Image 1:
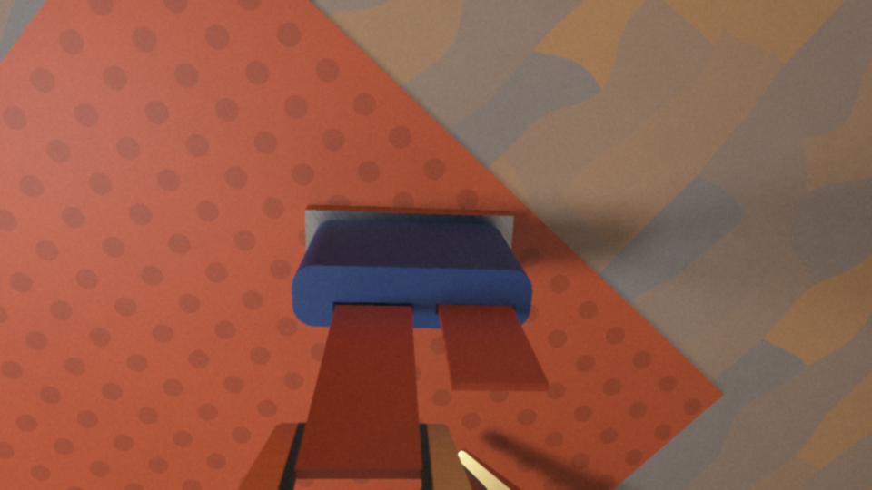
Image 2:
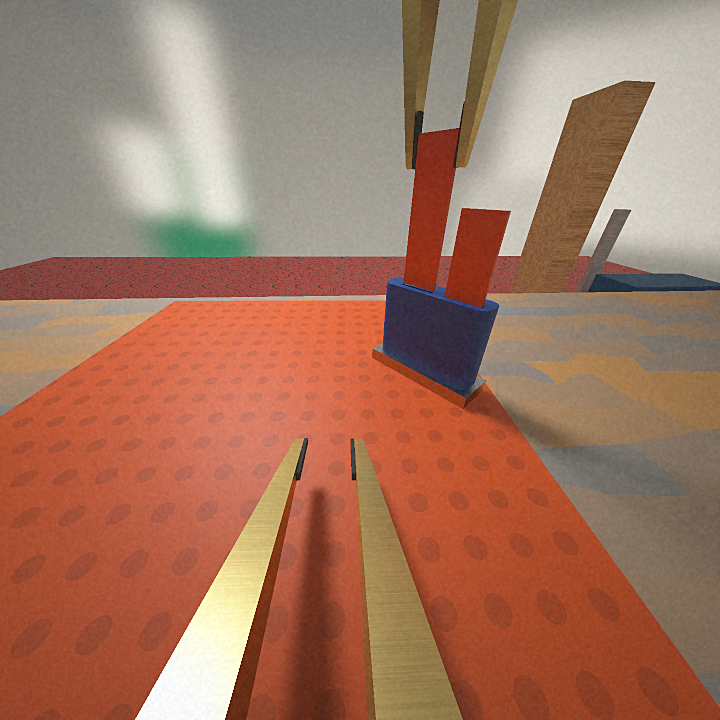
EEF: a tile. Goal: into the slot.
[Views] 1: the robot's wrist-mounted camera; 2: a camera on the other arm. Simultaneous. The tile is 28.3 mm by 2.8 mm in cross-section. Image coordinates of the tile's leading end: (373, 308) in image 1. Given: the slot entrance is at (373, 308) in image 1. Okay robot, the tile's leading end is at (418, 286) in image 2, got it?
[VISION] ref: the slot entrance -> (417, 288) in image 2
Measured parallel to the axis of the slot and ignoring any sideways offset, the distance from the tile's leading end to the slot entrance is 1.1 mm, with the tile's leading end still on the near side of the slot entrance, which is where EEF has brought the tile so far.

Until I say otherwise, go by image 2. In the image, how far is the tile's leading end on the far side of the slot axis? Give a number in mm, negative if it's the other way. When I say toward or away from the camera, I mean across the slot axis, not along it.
0
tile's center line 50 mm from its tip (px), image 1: (367, 376)
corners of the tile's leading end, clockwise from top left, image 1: (335, 304), (411, 306), (411, 312), (335, 311)
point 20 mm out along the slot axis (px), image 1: (371, 331)
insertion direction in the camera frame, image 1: [-0.06, -0.30, 0.95]
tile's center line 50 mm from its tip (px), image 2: (428, 214)
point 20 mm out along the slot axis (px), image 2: (421, 261)
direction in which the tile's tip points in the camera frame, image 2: [-0.01, 0.84, 0.55]
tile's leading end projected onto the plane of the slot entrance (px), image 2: (418, 288)
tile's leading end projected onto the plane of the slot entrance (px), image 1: (373, 307)
